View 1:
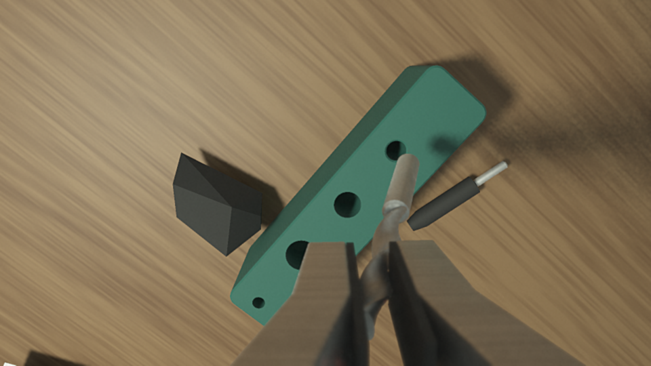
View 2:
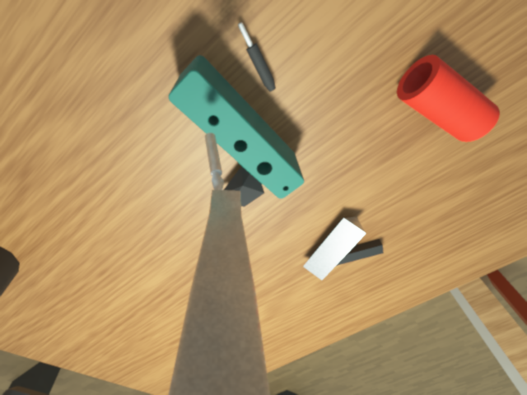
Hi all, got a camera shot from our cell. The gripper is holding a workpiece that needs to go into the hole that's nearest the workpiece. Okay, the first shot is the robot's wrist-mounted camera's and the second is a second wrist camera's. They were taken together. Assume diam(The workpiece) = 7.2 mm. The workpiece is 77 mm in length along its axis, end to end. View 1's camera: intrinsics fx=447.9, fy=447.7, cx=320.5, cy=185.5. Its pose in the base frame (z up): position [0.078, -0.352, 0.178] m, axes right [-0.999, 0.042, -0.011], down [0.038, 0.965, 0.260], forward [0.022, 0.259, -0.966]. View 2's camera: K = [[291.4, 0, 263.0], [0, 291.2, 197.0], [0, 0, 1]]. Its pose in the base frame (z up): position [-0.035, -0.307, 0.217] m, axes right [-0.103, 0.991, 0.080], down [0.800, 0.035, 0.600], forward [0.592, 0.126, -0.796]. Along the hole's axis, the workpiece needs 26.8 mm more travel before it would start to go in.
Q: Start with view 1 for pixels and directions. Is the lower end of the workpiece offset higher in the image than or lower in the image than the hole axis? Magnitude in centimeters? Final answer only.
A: higher, 0.10 cm

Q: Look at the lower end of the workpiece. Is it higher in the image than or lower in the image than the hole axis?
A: higher

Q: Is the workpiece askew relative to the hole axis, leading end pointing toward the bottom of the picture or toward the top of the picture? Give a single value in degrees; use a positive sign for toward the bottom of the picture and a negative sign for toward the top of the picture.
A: -11
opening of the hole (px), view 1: [396, 151]
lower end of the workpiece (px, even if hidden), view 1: [408, 163]
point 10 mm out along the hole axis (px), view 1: [400, 156]
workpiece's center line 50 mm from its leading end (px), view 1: [387, 244]
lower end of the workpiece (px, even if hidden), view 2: [209, 136]
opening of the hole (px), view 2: [213, 120]
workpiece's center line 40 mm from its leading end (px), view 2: [217, 180]
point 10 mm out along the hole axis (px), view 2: [212, 126]
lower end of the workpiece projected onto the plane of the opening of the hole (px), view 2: [212, 120]
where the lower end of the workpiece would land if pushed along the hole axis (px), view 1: [396, 148]
